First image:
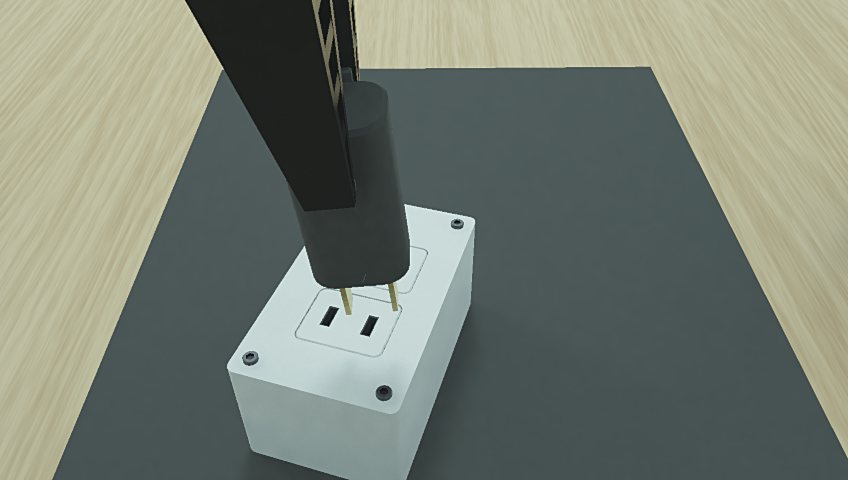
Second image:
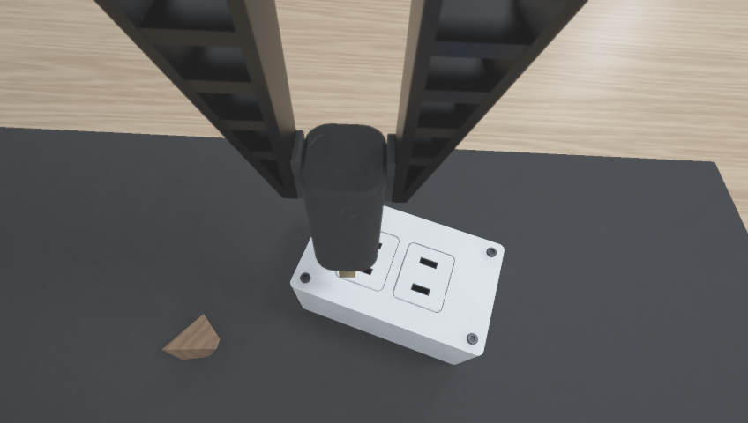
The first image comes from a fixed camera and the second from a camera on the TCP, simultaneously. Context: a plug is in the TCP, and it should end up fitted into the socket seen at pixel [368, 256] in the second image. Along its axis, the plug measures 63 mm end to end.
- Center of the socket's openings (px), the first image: [349, 321]
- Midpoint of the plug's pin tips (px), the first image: [372, 305]
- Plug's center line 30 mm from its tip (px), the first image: [354, 222]
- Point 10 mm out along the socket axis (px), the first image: [346, 297]
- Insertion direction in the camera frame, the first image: [0.00, 0.75, 0.66]
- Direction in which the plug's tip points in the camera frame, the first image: [0.10, 0.74, 0.67]
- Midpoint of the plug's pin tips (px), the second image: [348, 261]
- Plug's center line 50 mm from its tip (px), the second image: [345, 186]
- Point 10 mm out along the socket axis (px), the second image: [368, 247]
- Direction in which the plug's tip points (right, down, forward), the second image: [-0.04, 0.53, 0.84]
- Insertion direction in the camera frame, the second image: [-0.04, 0.45, 0.89]
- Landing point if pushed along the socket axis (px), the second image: [348, 273]
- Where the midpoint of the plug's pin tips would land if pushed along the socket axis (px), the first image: [375, 341]
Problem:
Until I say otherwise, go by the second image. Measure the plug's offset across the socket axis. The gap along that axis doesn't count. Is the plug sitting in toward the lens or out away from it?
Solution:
in
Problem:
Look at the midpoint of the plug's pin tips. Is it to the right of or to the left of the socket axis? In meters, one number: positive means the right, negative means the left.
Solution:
-0.0082
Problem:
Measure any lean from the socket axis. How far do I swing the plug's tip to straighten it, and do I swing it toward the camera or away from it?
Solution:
6°, away from the camera
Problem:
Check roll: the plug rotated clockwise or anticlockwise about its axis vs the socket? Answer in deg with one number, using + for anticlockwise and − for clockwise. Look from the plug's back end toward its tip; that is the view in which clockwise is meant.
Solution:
18
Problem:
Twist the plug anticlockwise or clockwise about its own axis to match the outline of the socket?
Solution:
Clockwise
